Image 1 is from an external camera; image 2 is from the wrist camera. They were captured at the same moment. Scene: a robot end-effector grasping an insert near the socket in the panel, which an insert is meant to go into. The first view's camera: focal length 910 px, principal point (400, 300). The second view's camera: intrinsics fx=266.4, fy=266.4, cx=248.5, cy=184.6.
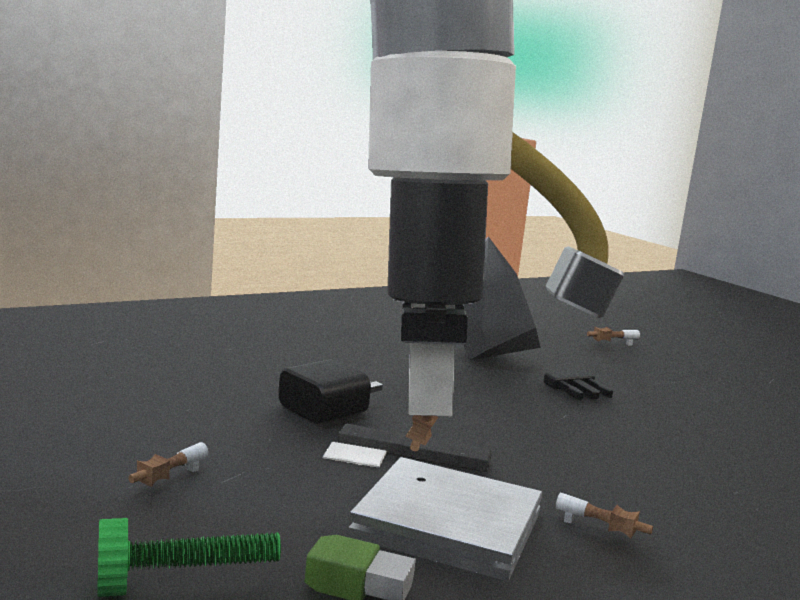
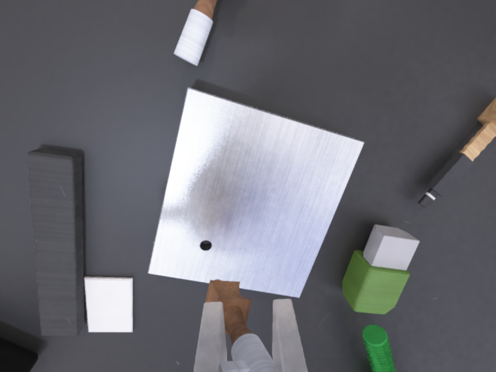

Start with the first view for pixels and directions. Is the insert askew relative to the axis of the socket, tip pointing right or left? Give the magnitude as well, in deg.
11 deg left
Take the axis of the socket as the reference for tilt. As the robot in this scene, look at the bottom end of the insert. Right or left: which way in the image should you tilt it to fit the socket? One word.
right
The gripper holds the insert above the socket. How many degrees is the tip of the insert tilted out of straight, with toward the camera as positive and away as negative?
-13°
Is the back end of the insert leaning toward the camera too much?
Yes
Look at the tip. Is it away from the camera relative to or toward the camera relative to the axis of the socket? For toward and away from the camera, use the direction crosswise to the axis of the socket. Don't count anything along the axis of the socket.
Toward
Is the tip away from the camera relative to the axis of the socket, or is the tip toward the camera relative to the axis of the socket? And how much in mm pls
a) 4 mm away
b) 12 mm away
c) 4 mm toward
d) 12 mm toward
c
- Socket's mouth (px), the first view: (421, 479)
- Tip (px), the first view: (414, 448)
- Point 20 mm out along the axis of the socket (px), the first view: (425, 441)
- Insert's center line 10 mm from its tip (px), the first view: (419, 432)
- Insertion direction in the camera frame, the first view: [-0.10, 0.96, 0.25]
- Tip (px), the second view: (216, 284)
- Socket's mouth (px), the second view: (205, 245)
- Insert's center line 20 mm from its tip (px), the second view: (232, 318)
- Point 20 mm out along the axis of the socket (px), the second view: (203, 277)
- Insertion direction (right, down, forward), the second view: [-0.12, -0.32, 0.94]
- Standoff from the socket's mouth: 18 mm
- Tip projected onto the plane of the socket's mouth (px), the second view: (216, 255)
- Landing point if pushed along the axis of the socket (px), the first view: (410, 481)
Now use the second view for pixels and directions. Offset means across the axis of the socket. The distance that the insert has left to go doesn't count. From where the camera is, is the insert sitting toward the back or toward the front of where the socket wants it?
back
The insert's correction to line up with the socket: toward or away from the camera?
Toward
